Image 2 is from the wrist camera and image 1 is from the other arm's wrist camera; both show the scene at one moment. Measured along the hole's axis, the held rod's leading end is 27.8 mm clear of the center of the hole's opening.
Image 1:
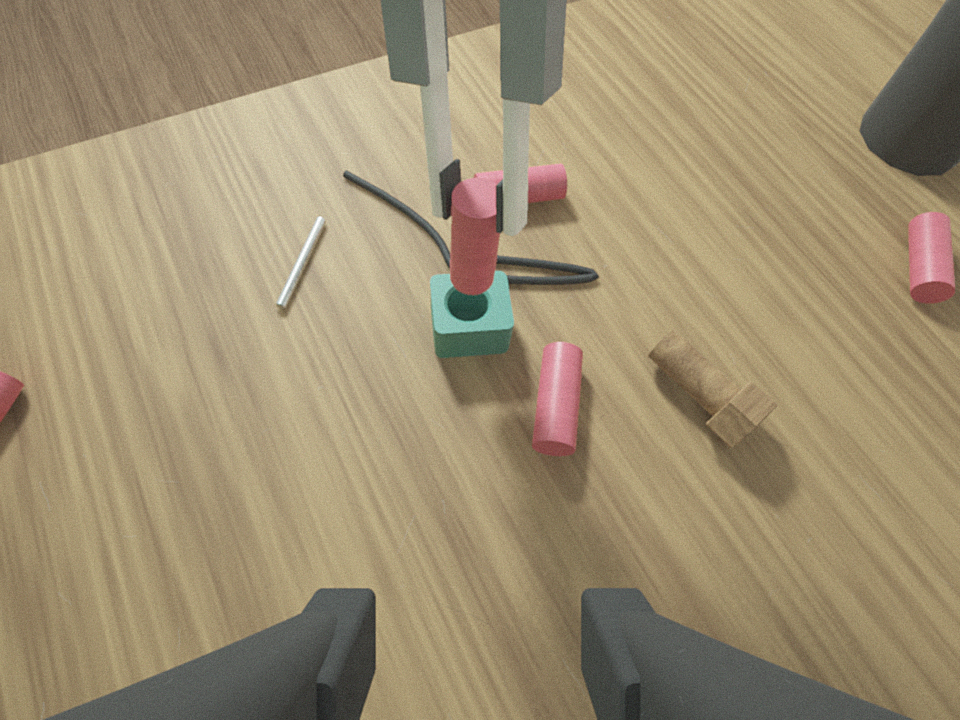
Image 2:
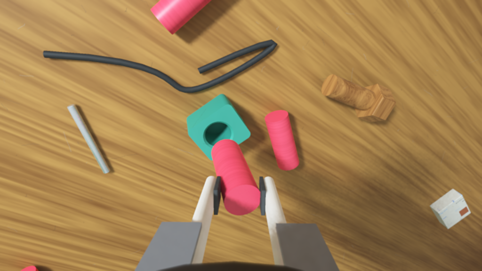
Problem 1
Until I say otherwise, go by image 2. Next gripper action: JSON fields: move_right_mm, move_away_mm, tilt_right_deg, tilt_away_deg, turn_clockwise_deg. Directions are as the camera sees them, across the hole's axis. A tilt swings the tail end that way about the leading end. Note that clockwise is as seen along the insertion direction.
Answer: {"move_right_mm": -1.2, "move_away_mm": -1.6, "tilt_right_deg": 0, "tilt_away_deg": 0, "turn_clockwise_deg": 0}
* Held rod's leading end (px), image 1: (471, 276)
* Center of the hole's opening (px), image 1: (467, 302)
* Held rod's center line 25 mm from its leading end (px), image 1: (474, 246)
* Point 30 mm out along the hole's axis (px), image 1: (470, 270)
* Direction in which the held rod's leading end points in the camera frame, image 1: [-0.06, 0.46, 0.89]
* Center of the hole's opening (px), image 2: (218, 135)
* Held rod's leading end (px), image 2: (225, 152)
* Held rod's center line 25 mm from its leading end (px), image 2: (232, 169)
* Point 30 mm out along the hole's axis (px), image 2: (224, 152)
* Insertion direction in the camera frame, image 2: [-0.22, -0.43, 0.88]
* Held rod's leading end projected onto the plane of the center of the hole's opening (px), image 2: (220, 136)
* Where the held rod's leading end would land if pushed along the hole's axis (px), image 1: (469, 304)
